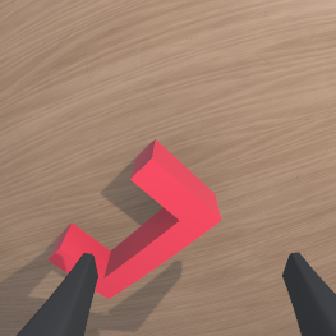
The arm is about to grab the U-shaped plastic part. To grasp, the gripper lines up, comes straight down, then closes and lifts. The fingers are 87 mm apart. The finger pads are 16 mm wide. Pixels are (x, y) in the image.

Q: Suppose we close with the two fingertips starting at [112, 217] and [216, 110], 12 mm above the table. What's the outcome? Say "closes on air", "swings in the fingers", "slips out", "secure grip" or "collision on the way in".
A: secure grip
